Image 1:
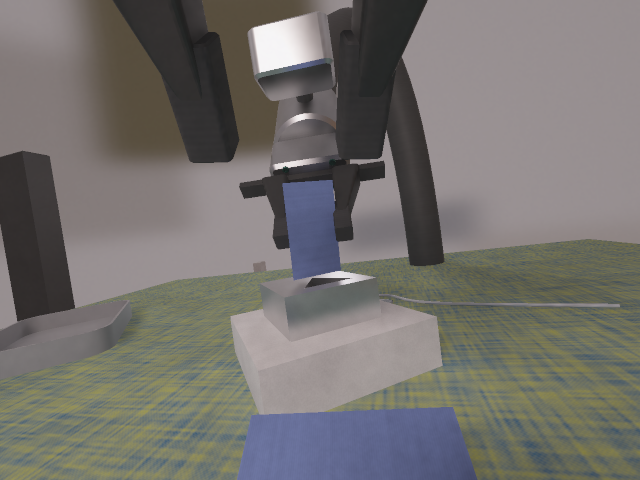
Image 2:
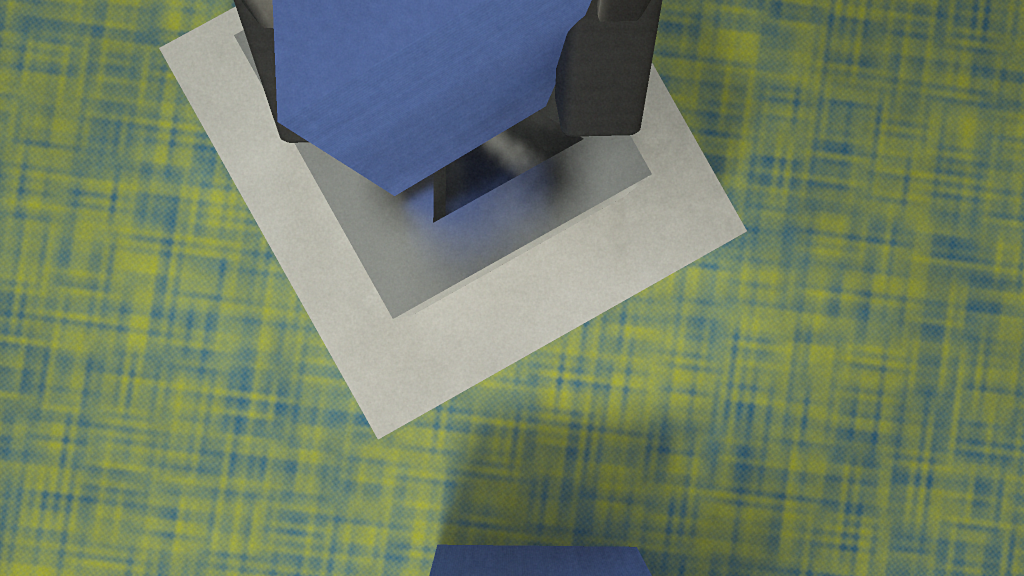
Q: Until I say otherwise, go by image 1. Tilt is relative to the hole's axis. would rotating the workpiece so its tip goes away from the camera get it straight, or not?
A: no
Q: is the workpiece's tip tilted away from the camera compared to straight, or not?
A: yes
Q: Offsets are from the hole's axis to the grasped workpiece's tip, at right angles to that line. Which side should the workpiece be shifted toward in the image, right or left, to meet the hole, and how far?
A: Right, 6.6 mm
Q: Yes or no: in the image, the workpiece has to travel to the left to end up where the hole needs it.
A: No
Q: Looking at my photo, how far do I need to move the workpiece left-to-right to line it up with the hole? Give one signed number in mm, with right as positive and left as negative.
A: +6.6 mm
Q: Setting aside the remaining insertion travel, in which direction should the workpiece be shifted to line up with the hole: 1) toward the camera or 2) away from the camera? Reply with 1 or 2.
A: 1
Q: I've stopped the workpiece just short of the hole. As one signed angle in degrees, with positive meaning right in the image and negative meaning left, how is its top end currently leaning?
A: 2°
